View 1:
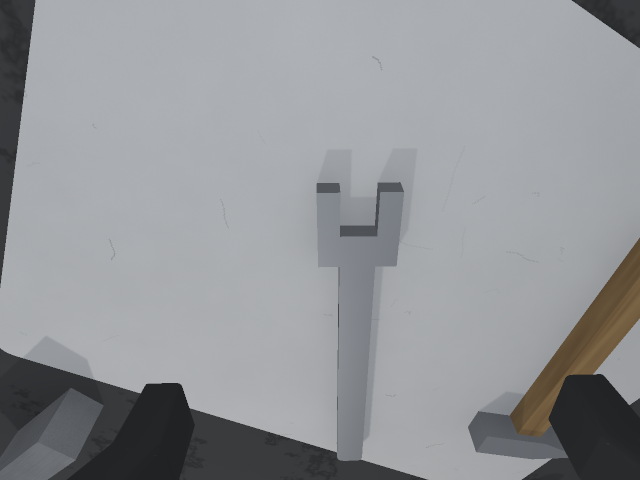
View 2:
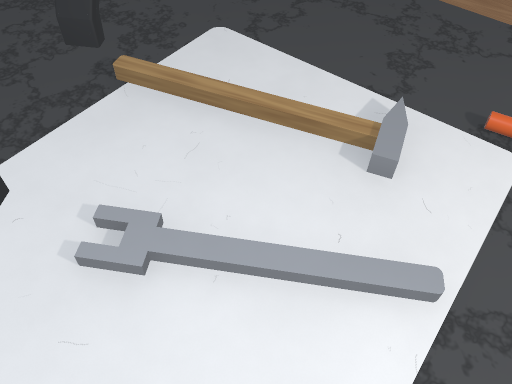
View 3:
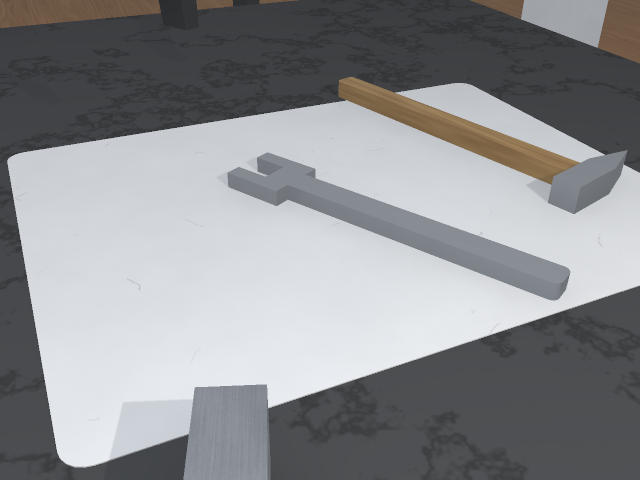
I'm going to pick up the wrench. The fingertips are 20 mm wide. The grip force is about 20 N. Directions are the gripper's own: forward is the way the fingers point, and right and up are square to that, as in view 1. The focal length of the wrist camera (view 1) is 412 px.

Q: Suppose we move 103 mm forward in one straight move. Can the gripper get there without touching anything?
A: Yes

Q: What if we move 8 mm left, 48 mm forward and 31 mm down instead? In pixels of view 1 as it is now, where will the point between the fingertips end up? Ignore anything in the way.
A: (338, 350)

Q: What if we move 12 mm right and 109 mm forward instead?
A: (373, 212)

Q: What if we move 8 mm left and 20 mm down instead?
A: (341, 444)

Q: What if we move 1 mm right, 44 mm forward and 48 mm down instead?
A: (359, 384)

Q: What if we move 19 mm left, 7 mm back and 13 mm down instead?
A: (305, 455)

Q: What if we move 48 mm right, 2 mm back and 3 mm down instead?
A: (547, 411)
